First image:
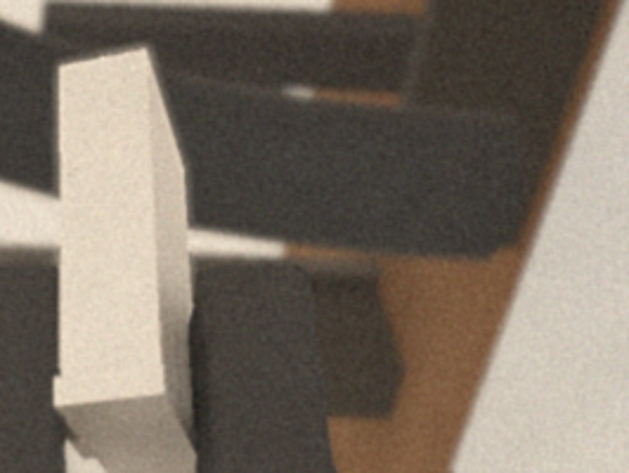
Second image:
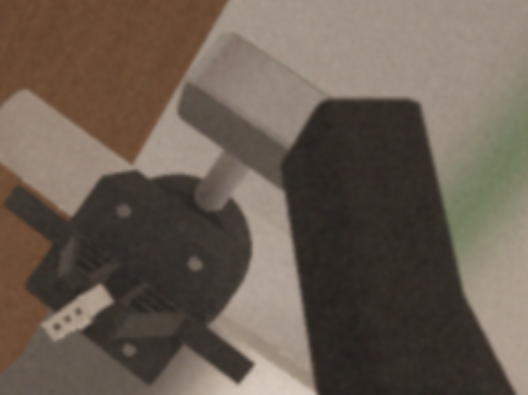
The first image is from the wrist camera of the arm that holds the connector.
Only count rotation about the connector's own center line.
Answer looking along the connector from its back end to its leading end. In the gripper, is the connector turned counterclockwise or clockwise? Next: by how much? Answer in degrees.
counterclockwise, 16.9°

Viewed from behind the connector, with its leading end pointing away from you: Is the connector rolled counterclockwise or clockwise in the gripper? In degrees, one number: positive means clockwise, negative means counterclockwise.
-16.9

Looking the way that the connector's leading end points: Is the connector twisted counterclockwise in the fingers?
yes
